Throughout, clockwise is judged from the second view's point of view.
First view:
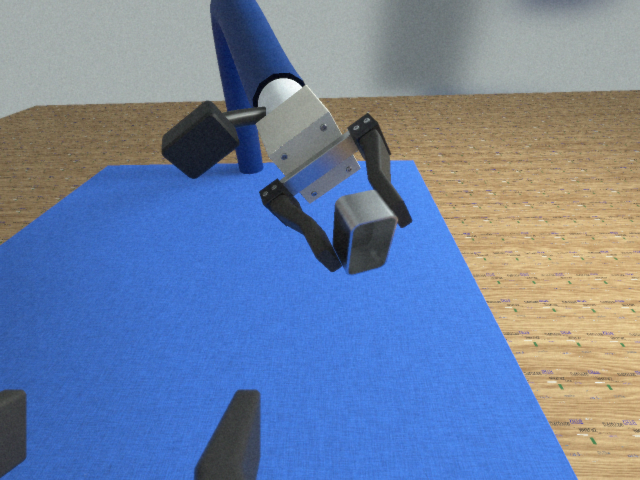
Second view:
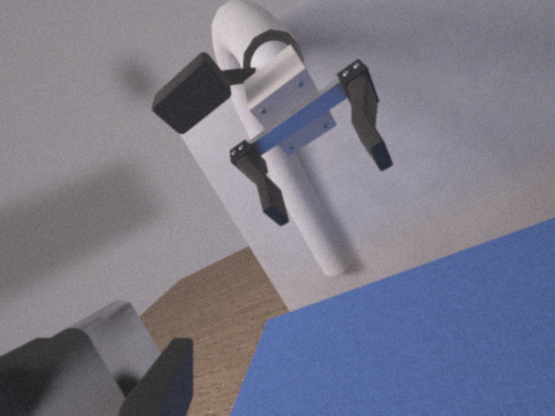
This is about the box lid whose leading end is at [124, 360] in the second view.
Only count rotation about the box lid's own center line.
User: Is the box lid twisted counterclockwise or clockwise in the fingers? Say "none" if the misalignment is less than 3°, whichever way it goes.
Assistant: Counterclockwise
